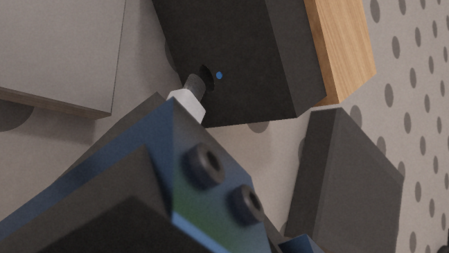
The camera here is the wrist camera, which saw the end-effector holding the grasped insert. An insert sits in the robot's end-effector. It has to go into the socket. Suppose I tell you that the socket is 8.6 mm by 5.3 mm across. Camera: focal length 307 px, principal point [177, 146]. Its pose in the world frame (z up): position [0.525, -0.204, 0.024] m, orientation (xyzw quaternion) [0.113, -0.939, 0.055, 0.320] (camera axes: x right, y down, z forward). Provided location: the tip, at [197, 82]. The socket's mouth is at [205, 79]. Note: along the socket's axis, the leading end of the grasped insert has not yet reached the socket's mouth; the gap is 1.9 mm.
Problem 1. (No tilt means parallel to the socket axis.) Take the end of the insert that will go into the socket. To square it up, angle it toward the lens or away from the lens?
Toward the lens
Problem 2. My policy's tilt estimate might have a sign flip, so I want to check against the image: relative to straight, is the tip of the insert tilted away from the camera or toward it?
The tip is tilted away from the camera.
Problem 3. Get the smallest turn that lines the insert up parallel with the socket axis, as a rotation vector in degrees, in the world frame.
[-4, 5, -30]
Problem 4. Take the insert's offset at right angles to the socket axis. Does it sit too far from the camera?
Yes.
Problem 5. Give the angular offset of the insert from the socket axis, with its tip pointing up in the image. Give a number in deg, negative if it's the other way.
30
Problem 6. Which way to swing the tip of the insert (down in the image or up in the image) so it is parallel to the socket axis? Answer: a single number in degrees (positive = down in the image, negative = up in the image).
30
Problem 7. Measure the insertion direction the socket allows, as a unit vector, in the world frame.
[-0.78, -0.63, 0.00]
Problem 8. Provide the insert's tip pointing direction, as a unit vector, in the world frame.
[-0.36, -0.93, -0.10]
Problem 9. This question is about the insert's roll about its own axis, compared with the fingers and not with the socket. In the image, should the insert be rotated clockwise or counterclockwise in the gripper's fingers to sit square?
counterclockwise
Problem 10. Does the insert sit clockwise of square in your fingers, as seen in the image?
Yes
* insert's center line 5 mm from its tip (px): [192, 94]
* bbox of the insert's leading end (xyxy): [189, 73, 206, 90]
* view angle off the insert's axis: 51 degrees
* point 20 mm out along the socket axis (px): [156, 101]
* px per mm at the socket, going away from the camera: 2.4
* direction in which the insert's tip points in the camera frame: [0.38, -0.81, 0.45]
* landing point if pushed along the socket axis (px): [202, 80]
